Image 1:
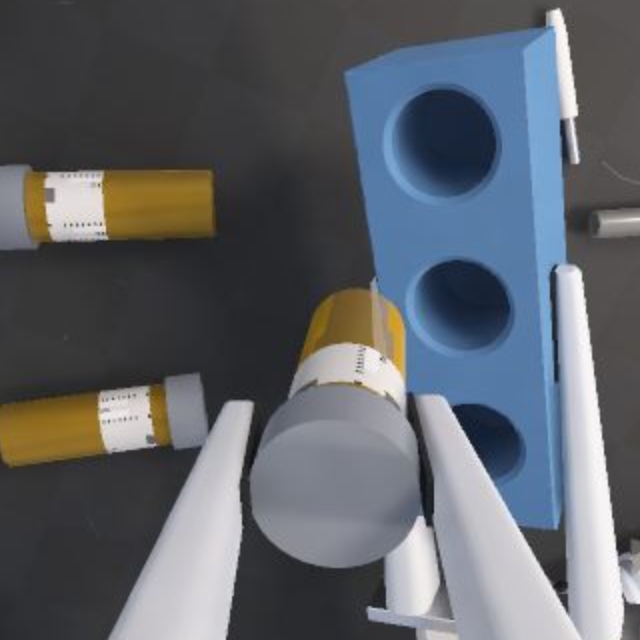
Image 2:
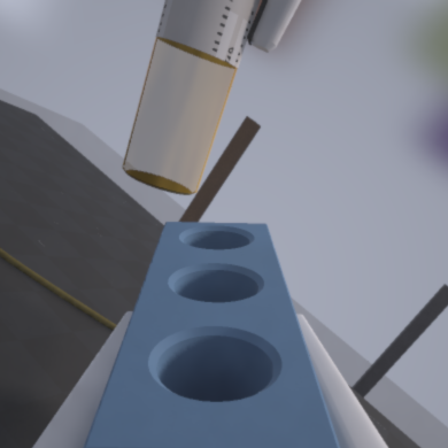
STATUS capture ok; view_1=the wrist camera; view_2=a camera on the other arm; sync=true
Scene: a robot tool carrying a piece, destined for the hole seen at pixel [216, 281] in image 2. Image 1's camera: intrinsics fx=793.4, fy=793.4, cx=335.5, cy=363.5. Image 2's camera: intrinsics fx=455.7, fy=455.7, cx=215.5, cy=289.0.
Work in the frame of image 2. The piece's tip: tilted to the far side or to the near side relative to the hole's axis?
Near side

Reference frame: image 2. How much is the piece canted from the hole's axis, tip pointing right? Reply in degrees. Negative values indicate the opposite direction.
-18

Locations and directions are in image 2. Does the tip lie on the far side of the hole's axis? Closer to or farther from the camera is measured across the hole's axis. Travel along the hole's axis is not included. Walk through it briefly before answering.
Image 2: tip at (159, 182), hole at (216, 281)
Image 1: tip at (357, 332), hole at (458, 309)
Let g be the gap along the axis, d the offset away from image 2's camera, and s the offset to the right in image 2
s ≈ -17.0 mm
In image 2 it looks 29.1 mm out along the axis: 0.91 g + 0.41 d + 0.03 s = 29.1
In image 1 it looks 17.4 mm out along the axis: 0.46 g - 0.7 d - 0.55 s = 17.4
Solving: g = 29.1 mm, d = 7.6 mm
Final answer: Yes
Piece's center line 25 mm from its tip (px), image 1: (351, 373)
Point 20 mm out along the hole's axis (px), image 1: (439, 341)
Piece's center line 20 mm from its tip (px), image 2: (179, 114)
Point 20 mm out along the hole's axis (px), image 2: (217, 218)
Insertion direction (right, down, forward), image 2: [-0.02, 0.91, 0.42]
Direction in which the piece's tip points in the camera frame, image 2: [-0.33, 0.87, 0.36]
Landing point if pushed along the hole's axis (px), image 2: (162, 271)
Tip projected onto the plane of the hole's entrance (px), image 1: (394, 287)

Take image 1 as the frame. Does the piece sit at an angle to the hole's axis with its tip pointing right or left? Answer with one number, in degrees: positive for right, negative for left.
-17

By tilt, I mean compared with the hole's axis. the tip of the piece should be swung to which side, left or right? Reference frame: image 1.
right
